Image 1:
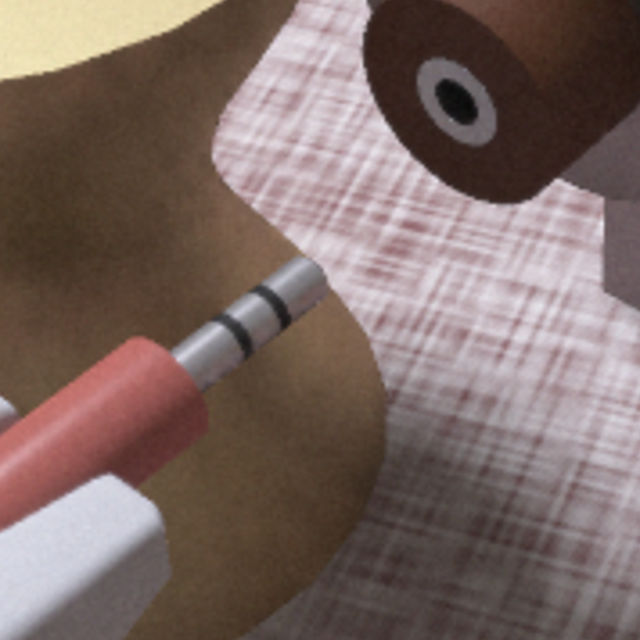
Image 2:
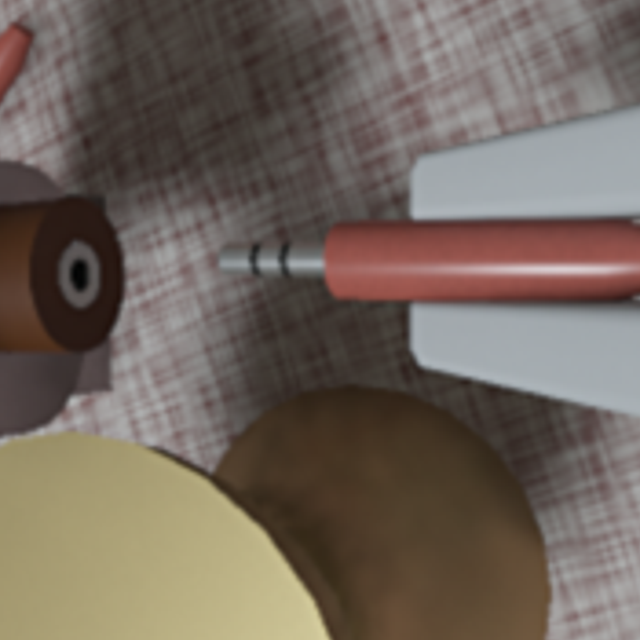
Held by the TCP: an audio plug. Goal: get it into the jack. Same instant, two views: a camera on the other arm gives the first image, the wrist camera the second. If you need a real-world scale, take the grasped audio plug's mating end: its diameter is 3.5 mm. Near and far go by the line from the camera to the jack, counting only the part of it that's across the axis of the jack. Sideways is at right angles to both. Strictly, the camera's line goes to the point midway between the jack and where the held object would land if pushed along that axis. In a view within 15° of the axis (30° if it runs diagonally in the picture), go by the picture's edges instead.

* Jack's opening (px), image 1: [457, 101]
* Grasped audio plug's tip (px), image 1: [315, 273]
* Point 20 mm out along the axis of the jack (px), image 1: [268, 255]
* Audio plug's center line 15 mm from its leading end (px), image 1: [154, 396]
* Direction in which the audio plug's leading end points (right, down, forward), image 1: [0.63, -0.52, 0.58]
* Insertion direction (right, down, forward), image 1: [0.59, -0.54, 0.60]
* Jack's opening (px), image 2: [79, 275]
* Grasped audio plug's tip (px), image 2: [223, 259]
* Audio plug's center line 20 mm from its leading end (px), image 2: [395, 259]
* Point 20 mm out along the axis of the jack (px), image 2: [232, 267]
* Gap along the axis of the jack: 16.7 mm
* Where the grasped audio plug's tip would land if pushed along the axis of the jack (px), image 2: [98, 266]
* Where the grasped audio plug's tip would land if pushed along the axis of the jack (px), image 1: [468, 145]
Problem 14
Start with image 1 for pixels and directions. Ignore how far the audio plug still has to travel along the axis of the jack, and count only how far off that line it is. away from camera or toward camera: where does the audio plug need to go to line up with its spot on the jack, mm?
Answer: toward camera, 2.3 mm
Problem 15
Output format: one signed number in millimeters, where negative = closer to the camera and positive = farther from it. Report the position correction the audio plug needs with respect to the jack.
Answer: -2.3
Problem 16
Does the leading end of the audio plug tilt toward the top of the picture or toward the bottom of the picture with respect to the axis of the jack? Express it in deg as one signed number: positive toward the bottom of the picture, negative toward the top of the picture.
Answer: 2
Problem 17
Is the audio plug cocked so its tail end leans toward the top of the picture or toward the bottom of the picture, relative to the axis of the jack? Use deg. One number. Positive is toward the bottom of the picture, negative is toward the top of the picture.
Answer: -2
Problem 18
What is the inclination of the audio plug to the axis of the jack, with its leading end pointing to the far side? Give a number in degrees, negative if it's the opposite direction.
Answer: -1
